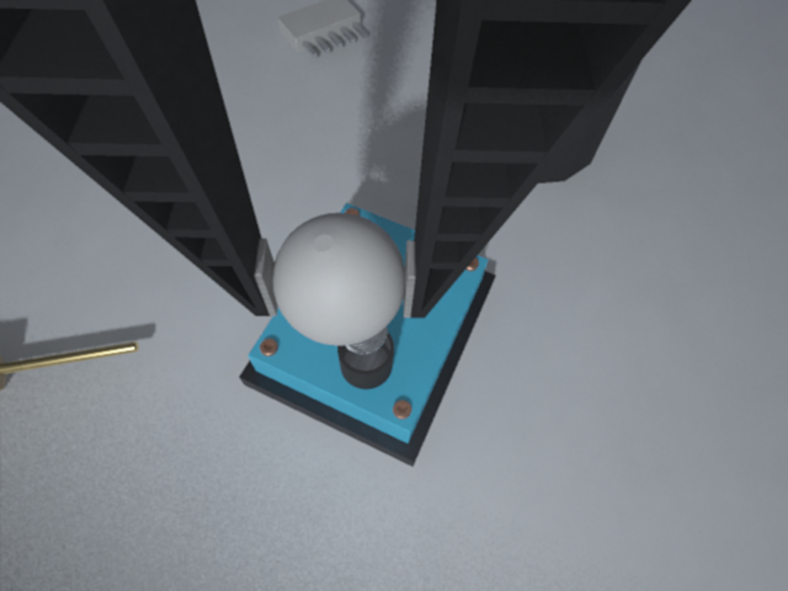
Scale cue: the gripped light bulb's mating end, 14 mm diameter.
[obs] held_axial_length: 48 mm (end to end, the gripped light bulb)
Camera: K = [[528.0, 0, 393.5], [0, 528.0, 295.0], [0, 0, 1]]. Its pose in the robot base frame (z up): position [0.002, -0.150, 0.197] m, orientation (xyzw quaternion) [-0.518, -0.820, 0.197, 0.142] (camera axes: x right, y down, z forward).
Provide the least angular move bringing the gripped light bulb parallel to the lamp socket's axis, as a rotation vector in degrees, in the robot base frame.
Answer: [-9, -4, 0]
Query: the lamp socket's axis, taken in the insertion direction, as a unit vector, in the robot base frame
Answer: [0.00, 0.00, -1.00]
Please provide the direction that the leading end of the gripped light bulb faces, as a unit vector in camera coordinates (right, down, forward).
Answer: [0.14, 0.47, 0.87]
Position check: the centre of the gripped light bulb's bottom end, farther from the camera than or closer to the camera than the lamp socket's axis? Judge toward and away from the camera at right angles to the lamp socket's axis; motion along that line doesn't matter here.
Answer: Closer
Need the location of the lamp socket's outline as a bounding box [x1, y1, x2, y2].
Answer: [341, 325, 390, 370]
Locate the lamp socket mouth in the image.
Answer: (365, 347)
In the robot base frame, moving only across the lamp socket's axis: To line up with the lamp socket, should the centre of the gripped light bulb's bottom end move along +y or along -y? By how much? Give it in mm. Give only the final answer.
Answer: 0 mm
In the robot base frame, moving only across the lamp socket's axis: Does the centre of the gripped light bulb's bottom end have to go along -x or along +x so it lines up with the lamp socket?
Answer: -x
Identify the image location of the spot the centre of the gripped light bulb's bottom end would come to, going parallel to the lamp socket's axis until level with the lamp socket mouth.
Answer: (365, 350)
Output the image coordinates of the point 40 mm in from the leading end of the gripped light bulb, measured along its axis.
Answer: (332, 262)
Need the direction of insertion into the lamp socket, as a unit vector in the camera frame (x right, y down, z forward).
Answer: [-0.03, 0.47, 0.88]
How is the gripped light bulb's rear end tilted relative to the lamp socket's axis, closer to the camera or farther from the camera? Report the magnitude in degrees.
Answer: Farther, 1 deg
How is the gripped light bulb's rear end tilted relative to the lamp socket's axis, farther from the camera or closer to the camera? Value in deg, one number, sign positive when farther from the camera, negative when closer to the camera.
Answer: 1
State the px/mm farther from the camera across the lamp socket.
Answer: 2.9
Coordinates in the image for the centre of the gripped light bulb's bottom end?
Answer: (364, 333)
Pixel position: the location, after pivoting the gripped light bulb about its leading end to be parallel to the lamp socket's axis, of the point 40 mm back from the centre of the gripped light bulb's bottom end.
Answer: (361, 262)
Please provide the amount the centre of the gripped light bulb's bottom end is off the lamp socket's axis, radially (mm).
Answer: 1 mm
